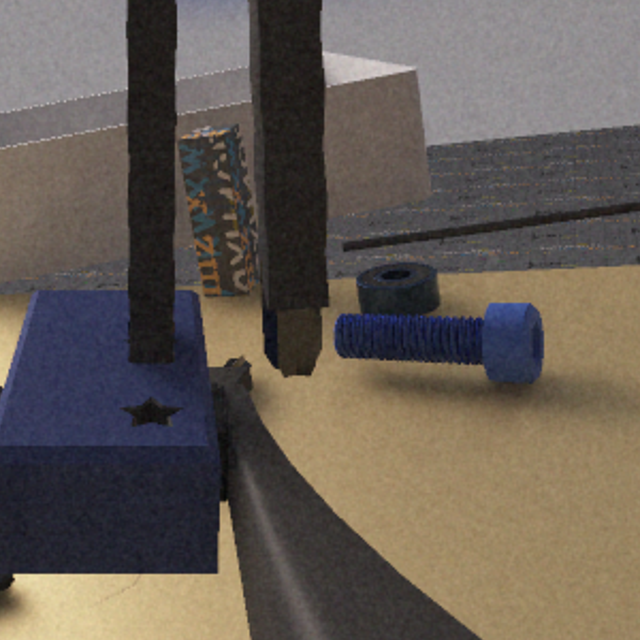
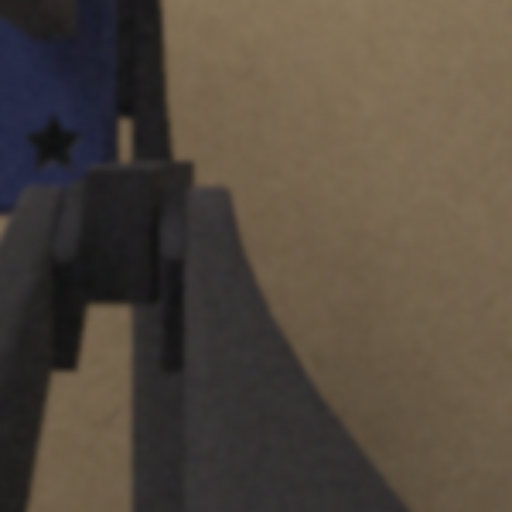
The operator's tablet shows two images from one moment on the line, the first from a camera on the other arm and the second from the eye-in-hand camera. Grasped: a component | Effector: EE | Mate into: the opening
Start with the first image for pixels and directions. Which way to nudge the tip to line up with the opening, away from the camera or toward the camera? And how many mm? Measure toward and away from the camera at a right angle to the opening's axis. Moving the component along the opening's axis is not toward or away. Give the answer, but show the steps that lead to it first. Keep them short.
Tip at (294, 369), opening at (151, 413)
Gap along the axis ≈ 9.8 mm
Pushed straight in, it lands at (290, 448)
Its miss has a component of 30.3 px toward the camera
Scale that way ≈ 4.36 px/mm
Offset = 30.3 / 4.36 = 6.9 mm
Answer: Away, 6.9 mm
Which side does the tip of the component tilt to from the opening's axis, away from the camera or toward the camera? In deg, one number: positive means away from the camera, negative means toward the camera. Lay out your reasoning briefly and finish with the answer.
If it were straight, the component would be seen about 64° from end-on
It's seen about 64° from end-on
Its back end leans 64 - 64 = 0°
Answer: 0
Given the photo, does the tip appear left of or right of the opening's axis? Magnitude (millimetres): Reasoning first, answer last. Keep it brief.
Tip at (294, 369), opening at (151, 413)
Gap along the axis ≈ 9.8 mm
Pushed straight in, it lands at (290, 448)
Its miss has a component of 139.7 px right
Scale that way ≈ 8.63 px/mm
Offset = 139.7 / 8.63 = 16.2 mm
Answer: Right, 16.2 mm
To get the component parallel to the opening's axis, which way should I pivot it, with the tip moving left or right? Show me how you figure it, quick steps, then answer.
Tip at (294, 369)
30 mm back along its center line: (285, 98)
If it were straight, that would be at (307, 97)
The difference has a component of 22.0 px left
At about 10.06 px/mm, that's 22.0 / 10.06 = 2.2 mm
Its back end leans asin(2.2 / 30) = 4° that way, so its tip points right
Answer: Left
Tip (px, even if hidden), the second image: (175, 210)
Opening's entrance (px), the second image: (53, 144)
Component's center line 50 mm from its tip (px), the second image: (128, 231)
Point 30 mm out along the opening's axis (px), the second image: (29, 144)
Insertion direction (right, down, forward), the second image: [-0.01, 0.13, 0.99]
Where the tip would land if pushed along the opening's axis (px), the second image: (176, 207)
